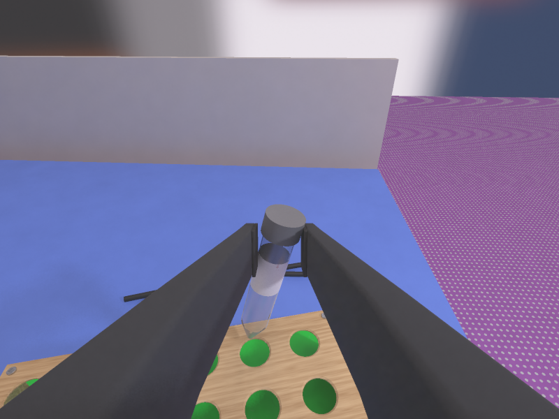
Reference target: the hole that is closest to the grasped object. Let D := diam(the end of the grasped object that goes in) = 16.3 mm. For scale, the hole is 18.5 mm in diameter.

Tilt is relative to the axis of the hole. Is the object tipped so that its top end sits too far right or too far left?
right
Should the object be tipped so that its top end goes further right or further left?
left
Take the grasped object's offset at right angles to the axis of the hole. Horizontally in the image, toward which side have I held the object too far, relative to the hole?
The left.
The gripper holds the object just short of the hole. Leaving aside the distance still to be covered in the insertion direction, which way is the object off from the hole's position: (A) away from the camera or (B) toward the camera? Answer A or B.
A
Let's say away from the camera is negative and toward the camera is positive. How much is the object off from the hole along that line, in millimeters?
-5 mm
